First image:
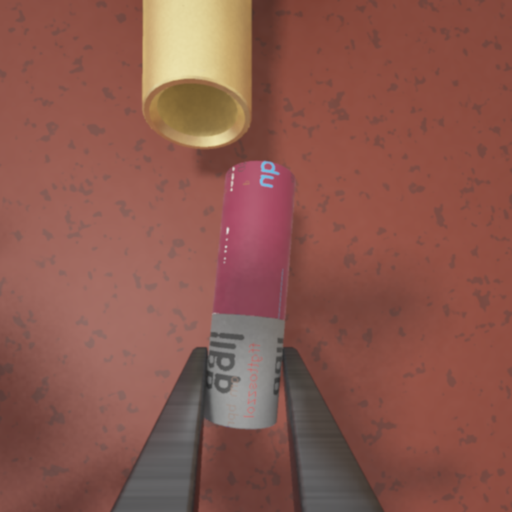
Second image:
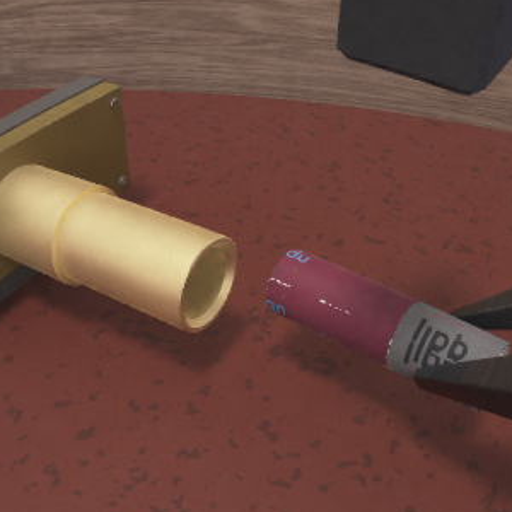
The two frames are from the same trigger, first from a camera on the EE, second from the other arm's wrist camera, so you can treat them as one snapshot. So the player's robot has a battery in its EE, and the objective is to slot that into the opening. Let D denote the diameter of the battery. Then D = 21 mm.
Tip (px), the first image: (260, 179)
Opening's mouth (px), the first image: (198, 119)
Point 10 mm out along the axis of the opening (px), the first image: (198, 154)
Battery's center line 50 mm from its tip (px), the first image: (245, 346)
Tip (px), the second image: (285, 280)
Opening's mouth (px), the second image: (210, 285)
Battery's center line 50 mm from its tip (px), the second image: (430, 347)
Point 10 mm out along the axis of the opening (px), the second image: (238, 297)
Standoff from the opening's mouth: 15.1 mm
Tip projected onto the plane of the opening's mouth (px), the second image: (244, 264)
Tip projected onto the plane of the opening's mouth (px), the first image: (260, 130)

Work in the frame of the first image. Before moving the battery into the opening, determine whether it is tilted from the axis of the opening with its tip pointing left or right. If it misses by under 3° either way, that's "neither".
Right

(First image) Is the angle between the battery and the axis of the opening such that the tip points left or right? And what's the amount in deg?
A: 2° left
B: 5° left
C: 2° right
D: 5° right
D

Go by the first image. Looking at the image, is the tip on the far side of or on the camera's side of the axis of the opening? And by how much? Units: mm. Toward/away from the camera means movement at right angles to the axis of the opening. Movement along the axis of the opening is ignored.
Far side, 4.4 mm

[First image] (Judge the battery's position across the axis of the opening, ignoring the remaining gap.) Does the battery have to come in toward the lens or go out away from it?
in

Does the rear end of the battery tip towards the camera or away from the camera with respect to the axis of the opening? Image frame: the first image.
Towards

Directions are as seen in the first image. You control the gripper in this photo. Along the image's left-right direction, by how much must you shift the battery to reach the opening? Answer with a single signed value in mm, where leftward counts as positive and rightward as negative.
+18.2 mm

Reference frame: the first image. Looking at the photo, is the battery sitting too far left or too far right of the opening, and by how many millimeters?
Too far right, 18.2 mm

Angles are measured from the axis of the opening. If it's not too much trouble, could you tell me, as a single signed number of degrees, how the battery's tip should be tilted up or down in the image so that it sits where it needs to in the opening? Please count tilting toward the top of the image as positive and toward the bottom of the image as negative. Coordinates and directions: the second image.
-2°

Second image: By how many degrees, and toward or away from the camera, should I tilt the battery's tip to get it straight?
5 degrees, toward the camera.
